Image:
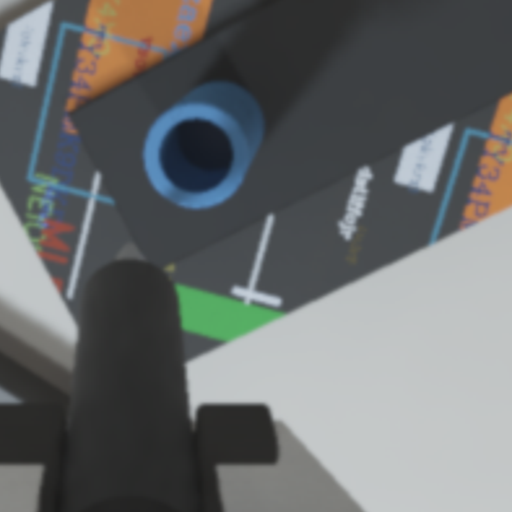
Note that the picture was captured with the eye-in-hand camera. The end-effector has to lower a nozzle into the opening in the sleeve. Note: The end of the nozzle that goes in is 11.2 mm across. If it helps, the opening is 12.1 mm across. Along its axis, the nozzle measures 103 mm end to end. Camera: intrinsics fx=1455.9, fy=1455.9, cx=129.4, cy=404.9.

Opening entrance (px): (196, 155)
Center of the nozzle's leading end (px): (129, 250)
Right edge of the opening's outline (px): (233, 156)
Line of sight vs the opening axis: 9.0 deg
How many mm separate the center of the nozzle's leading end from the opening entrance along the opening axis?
Can't tell exactly from nearly end-on: roughly 1 to 26 mm. A look from the side would help.
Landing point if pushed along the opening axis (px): (139, 237)
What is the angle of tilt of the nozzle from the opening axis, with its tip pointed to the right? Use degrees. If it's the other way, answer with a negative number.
-8.2
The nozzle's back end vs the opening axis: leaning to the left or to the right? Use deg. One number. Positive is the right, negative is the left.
8.2
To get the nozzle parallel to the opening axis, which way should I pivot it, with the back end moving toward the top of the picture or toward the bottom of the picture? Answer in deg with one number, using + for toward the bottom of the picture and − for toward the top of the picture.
-5.4
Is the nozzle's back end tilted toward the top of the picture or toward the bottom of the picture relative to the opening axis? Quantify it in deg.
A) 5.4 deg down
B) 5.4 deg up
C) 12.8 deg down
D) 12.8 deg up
A
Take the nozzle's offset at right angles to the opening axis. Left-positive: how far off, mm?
9.0 mm
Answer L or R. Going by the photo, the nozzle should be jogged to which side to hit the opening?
R
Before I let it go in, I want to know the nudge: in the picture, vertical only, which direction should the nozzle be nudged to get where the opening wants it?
Up
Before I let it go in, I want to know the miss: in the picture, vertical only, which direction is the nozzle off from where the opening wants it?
Down
